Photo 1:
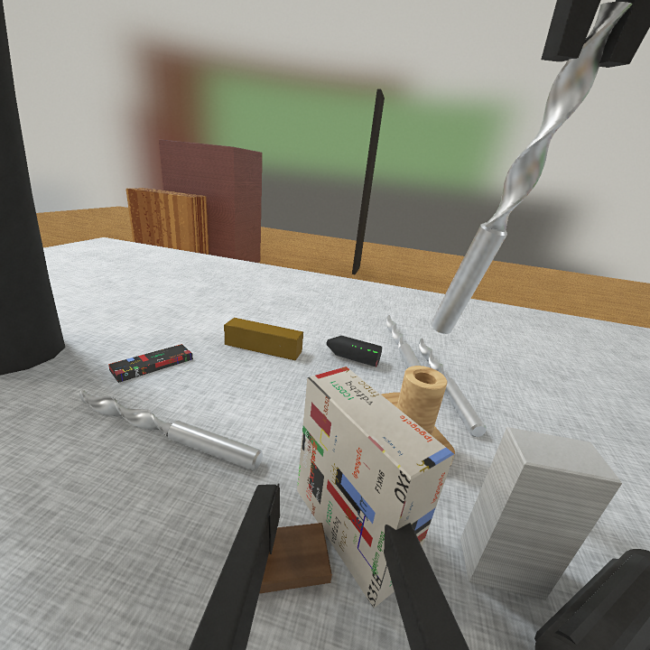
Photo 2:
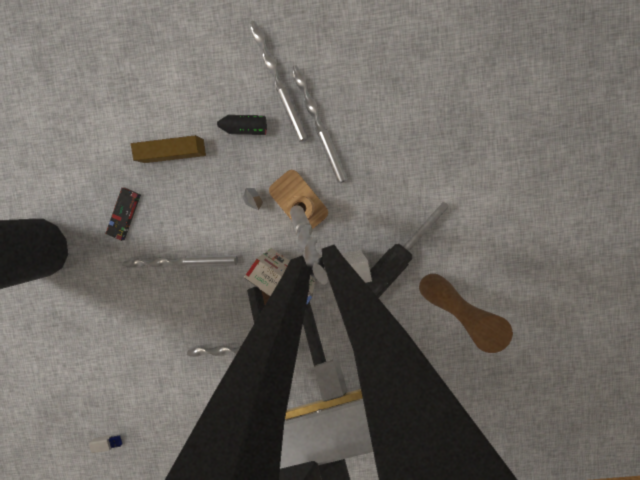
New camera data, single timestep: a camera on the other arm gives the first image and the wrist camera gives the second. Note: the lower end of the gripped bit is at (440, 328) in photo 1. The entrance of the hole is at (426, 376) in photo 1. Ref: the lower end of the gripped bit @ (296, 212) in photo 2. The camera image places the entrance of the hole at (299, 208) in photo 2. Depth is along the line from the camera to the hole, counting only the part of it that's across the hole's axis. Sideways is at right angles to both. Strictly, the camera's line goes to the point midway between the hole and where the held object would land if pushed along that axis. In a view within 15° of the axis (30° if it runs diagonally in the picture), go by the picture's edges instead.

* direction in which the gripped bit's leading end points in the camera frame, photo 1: [-0.19, 0.76, 0.62]
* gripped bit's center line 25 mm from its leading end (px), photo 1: (461, 289)
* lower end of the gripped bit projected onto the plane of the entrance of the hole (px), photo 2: (300, 211)
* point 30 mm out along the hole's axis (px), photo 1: (438, 329)
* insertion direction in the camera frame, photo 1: [-0.10, 0.91, 0.41]
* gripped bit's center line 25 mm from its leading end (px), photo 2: (299, 219)
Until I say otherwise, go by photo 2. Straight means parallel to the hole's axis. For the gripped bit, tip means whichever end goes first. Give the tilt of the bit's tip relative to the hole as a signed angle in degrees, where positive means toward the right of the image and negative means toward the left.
-10°
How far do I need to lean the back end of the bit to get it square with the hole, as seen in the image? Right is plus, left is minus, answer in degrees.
-10°
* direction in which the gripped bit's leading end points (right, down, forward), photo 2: [-0.15, -0.31, 0.94]
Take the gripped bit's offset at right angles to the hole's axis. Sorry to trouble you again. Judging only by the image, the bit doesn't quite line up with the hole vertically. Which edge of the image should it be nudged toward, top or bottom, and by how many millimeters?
Top, 2.7 mm
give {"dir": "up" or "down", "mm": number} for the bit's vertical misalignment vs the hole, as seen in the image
{"dir": "down", "mm": 2.7}
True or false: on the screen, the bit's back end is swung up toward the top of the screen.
False
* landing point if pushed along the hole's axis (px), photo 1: (426, 379)
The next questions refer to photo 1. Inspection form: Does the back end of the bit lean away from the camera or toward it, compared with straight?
The back end leans 11° toward the camera.
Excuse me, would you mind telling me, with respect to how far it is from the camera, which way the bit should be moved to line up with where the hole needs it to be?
Farther from the camera
